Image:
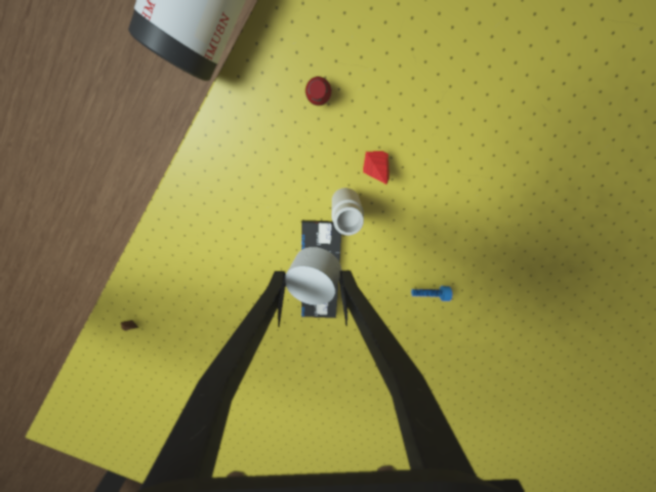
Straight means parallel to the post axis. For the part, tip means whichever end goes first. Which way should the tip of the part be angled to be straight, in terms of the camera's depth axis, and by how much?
Away from the camera, 12°
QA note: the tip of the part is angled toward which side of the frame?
Right
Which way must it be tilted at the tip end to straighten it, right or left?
left
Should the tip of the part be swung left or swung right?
It should be swung left.
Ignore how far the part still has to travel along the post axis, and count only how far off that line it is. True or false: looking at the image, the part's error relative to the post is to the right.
False
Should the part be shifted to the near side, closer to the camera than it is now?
Yes
